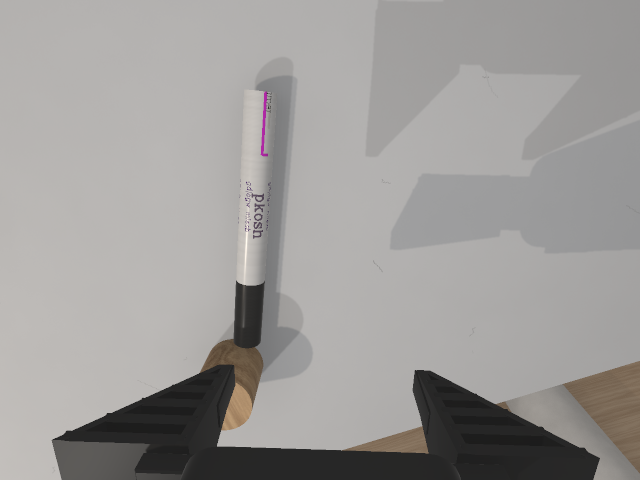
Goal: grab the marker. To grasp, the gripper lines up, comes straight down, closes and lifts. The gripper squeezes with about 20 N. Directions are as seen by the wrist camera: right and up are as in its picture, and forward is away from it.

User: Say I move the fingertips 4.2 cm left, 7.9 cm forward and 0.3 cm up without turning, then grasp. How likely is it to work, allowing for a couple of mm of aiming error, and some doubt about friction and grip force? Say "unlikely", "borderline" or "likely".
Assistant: likely

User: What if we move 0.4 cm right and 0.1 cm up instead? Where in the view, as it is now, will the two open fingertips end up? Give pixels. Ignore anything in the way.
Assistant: [244, 372] and [422, 377]

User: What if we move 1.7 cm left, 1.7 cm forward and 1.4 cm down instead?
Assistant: [205, 393] and [364, 398]

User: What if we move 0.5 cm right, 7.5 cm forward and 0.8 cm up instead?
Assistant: [272, 316] and [391, 319]

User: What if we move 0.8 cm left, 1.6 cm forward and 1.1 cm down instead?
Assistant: [225, 386] and [386, 391]

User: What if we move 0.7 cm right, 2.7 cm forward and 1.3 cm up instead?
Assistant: [264, 324] and [415, 328]

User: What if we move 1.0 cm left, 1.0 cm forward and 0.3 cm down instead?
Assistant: [216, 373] and [383, 378]
